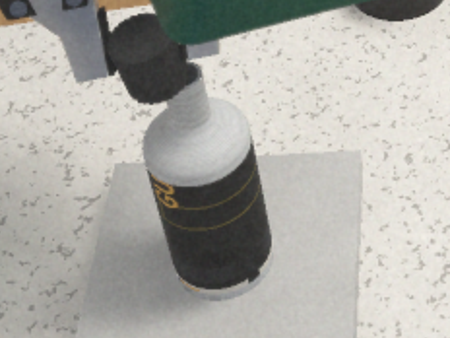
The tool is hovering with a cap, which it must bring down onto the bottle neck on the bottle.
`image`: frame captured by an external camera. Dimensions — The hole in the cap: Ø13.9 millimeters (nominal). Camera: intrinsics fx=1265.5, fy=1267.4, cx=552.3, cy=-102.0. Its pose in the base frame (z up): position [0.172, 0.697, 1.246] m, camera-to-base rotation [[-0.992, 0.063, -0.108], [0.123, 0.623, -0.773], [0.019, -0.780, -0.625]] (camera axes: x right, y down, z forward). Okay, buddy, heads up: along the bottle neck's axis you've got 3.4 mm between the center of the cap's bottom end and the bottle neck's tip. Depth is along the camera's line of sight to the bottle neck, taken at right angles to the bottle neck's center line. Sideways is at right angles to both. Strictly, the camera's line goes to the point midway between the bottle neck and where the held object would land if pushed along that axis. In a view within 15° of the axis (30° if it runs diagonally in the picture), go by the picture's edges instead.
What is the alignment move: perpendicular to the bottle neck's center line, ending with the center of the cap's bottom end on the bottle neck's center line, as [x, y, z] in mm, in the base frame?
[-5.9, -4.1, 0.0]
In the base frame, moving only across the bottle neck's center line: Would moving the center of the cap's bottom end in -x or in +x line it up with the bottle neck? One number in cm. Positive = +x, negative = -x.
-0.59
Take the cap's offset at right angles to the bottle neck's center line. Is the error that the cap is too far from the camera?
No
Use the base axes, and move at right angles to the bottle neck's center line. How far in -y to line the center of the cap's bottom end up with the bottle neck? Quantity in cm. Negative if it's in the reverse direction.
0.41
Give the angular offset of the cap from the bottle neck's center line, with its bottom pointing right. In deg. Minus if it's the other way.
6
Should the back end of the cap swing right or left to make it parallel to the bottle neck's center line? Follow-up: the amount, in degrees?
right, 6°
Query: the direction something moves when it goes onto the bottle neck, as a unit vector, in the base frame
[0.00, 0.00, -1.00]
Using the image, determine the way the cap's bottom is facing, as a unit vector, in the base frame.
[-0.08, -0.12, -0.99]
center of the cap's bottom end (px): [158, 79]
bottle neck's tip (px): [181, 75]
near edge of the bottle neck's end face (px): [185, 89]
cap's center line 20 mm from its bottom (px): [139, 38]
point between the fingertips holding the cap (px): [149, 65]
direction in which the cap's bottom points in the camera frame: [0.05, 0.70, 0.72]
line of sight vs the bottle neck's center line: 45°
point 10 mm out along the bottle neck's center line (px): [176, 52]
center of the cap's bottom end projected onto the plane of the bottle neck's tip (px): [160, 86]
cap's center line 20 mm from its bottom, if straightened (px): [146, 31]
